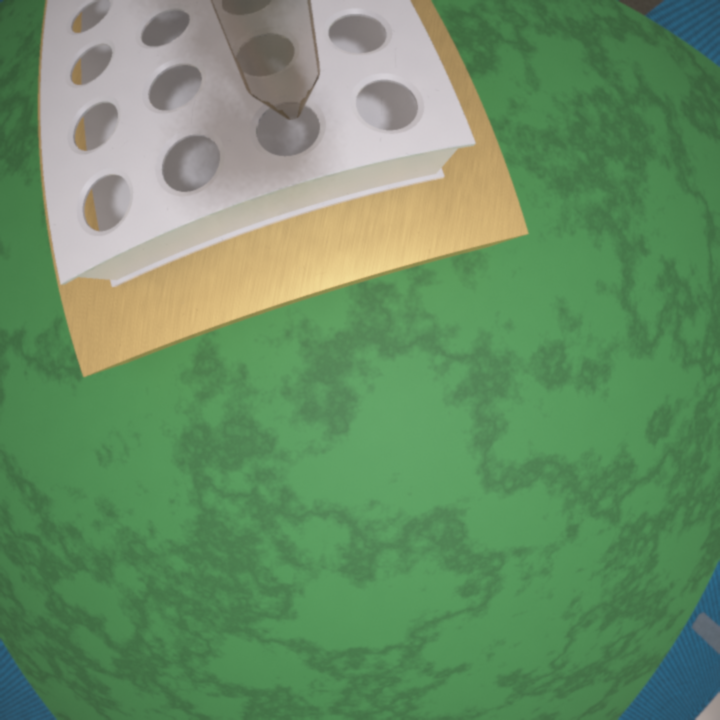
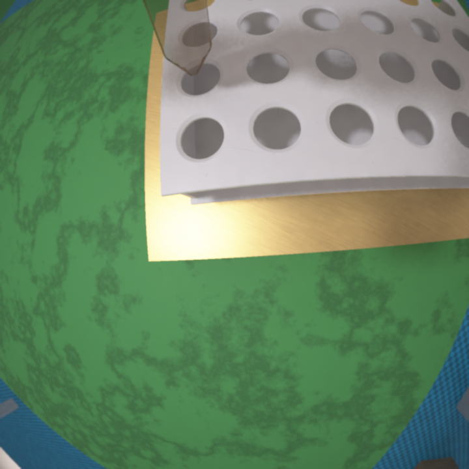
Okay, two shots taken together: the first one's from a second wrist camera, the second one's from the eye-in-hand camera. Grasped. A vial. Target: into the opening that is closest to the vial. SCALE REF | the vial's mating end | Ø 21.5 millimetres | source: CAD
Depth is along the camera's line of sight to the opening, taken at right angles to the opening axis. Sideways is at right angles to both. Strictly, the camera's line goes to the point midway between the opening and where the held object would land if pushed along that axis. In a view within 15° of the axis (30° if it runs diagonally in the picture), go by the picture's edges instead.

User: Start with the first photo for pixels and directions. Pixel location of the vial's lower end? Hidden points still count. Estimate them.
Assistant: (292, 113)

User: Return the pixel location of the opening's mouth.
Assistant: (287, 126)

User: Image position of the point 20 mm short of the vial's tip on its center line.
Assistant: (281, 73)

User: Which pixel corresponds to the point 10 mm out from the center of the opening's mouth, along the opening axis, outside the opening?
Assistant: (284, 113)

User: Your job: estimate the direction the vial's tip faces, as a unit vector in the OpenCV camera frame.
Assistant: [0.01, 0.03, 1.00]

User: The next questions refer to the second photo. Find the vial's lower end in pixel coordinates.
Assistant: (193, 71)

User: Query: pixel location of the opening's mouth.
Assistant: (199, 76)

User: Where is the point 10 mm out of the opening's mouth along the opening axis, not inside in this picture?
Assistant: (192, 66)

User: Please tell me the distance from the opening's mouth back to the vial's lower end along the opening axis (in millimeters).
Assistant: 8 mm

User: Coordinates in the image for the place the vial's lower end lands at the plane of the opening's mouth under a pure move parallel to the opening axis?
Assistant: (198, 80)

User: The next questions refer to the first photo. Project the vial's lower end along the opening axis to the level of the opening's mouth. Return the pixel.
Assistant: (294, 124)

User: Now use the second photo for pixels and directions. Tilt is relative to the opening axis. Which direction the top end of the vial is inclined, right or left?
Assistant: It is inclined to the right.

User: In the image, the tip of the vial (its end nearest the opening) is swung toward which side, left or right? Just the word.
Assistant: left

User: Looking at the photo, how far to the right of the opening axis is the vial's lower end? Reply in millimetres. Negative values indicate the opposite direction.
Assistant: -1

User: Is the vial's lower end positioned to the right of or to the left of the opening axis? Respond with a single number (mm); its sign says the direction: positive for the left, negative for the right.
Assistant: 1
